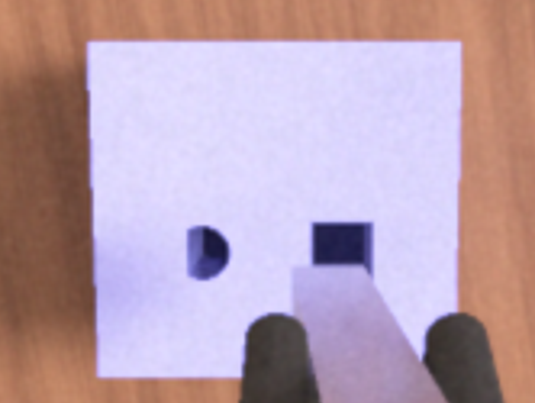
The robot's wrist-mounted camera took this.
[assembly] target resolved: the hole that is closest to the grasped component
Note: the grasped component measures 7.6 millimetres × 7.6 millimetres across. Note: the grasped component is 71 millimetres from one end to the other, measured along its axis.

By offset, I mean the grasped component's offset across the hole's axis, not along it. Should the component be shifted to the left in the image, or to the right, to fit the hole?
It should be shifted to the right.
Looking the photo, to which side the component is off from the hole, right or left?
Left
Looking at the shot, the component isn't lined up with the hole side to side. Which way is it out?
Left
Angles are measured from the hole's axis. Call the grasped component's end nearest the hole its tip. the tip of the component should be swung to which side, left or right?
right
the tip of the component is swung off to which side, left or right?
left
